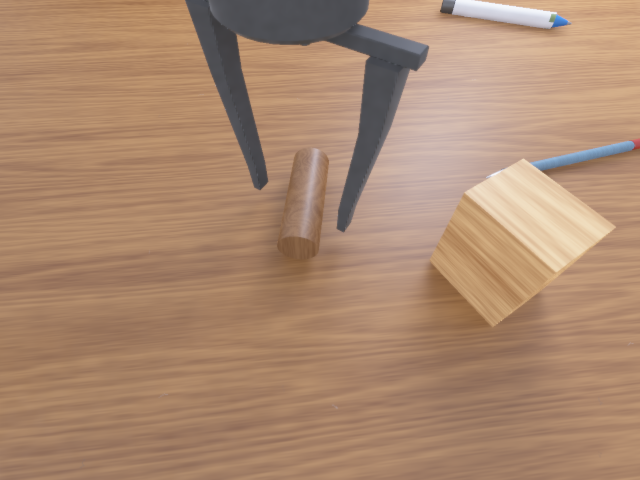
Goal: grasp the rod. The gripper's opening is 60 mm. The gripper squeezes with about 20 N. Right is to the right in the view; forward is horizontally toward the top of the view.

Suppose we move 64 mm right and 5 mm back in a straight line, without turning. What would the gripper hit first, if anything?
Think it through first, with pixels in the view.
Path of the gripper's tip: (300, 204) to (397, 210)
Height above the table: 13 mm to 13 mm
After 15 mm, a finger hits the rod at (289, 183).
Answer: The rod
